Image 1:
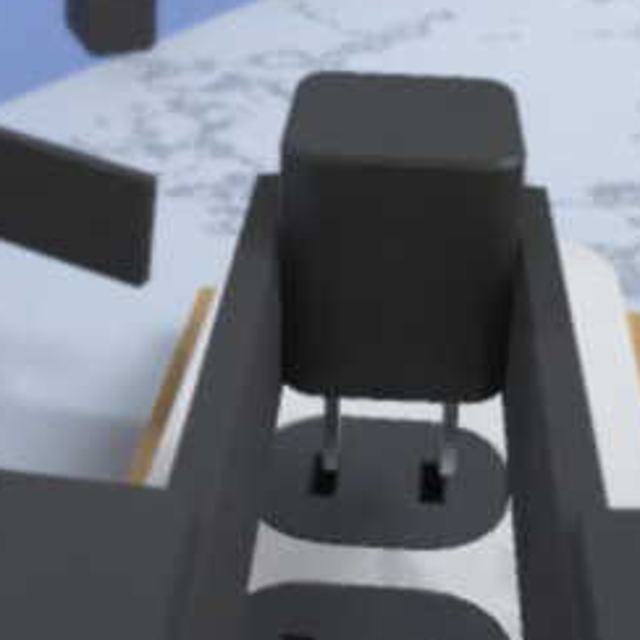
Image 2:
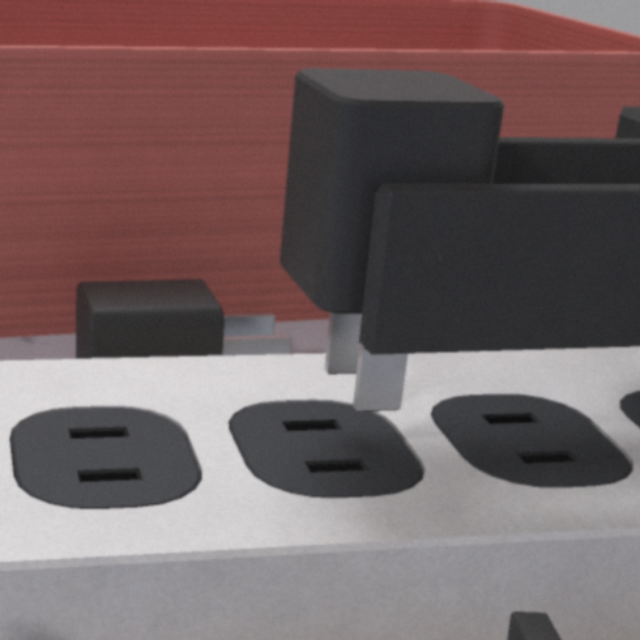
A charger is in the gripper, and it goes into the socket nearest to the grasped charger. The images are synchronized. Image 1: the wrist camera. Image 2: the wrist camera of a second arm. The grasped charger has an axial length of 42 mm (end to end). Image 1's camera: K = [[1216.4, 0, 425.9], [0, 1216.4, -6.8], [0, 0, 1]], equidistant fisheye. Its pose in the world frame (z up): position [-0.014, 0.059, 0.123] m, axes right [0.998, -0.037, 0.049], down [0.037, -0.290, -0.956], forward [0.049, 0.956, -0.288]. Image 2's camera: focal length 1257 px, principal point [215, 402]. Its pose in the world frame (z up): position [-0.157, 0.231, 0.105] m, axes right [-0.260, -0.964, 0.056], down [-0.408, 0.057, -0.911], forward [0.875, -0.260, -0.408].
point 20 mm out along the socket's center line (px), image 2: [337, 309]
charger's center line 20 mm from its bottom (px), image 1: [396, 306]
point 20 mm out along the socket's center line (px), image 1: [383, 339]
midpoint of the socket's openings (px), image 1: [378, 478]
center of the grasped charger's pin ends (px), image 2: [361, 391]
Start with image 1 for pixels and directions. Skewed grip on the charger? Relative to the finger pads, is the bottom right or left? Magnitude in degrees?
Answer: 0.0 degrees
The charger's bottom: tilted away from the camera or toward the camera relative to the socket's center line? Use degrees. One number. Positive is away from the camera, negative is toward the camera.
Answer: +0.3
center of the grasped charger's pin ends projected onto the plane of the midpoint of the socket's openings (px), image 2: [355, 439]
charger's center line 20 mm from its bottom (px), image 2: [377, 252]
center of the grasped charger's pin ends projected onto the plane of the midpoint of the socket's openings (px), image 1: [387, 506]
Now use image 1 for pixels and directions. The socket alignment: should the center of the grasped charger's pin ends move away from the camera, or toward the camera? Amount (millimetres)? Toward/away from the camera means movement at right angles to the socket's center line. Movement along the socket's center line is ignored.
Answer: 5 mm away
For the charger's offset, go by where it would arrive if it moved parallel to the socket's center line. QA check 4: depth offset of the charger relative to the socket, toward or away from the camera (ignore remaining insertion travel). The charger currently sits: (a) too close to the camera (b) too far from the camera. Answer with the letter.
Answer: a
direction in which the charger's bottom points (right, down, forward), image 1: [-0.05, 0.95, 0.29]
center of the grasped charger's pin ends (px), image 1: [389, 456]
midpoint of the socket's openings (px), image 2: [323, 444]
